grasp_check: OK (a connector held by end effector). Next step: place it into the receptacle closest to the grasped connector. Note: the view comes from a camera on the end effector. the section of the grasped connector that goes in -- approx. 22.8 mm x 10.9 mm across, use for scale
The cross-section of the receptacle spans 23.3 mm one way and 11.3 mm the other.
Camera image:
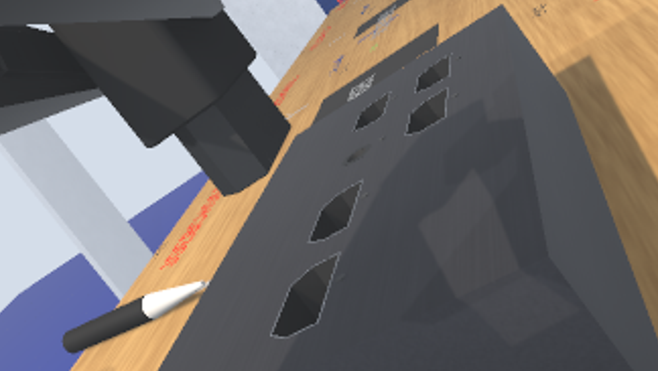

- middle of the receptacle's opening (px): (305, 297)
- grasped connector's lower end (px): (258, 163)
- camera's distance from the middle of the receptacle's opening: 14.3 cm
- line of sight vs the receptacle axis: 70 deg
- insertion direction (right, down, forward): [0.61, 0.79, 0.08]
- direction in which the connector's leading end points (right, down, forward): [0.61, 0.79, 0.09]
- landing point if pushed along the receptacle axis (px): (345, 276)
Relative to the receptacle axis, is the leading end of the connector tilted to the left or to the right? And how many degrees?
0 deg
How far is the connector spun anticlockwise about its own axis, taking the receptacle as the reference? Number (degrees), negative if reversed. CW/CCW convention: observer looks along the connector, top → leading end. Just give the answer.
3
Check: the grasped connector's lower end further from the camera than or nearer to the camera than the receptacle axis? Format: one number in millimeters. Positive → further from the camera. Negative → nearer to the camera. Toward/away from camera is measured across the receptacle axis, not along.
-4.4
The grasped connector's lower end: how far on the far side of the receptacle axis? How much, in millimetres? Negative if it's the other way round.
-4.4
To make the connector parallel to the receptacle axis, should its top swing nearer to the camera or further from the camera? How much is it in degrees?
1 deg further
